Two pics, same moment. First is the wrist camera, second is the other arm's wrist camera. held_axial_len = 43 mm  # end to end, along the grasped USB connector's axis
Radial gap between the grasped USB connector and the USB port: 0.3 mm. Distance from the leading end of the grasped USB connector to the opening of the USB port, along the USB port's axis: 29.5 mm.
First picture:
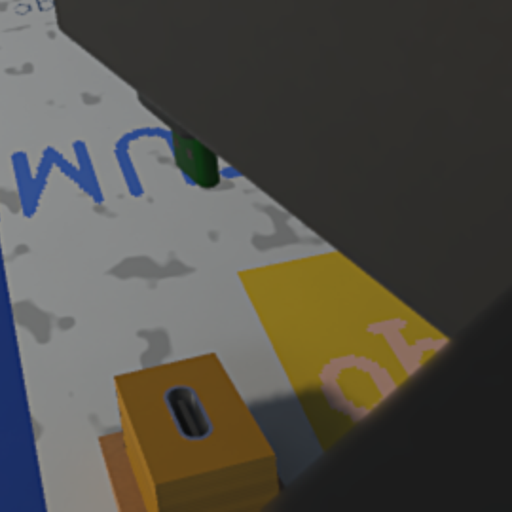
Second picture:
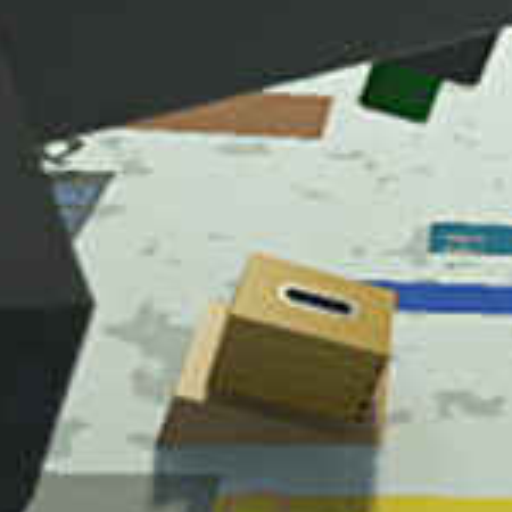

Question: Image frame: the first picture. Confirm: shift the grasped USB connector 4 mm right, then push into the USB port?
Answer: No. That move goes the wrong way. Twist the grasped USB connector 5° clockwise, as seen from its back end. Shift the grasped USB connector 4 mm left. Then push it straight in.
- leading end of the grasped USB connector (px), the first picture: (197,174)
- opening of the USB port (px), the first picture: (187,412)
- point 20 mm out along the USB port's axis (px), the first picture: (166,258)
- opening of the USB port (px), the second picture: (318,301)
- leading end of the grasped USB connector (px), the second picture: (391,112)
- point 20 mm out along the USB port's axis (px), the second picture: (372,167)
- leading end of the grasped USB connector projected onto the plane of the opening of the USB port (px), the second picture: (308,321)
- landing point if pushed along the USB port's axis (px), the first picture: (225,407)
